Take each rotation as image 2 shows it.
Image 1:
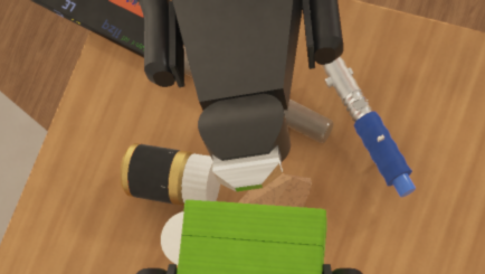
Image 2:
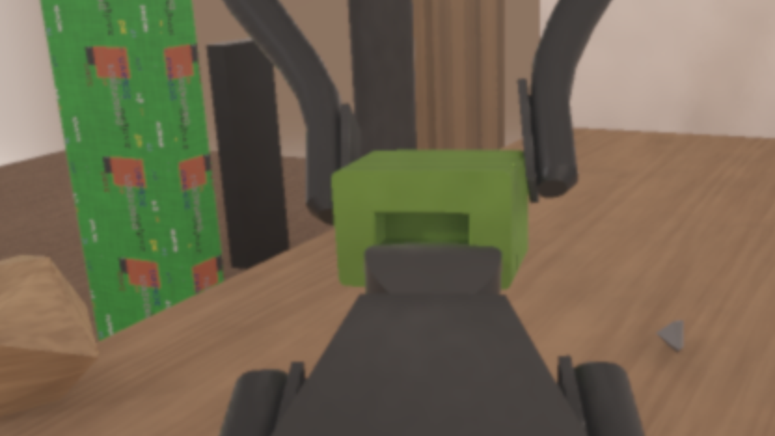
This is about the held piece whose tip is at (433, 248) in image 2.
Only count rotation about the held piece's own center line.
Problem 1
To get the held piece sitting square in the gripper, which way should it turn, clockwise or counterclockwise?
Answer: Counterclockwise
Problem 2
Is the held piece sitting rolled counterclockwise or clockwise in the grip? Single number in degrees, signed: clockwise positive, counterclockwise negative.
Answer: 2.0
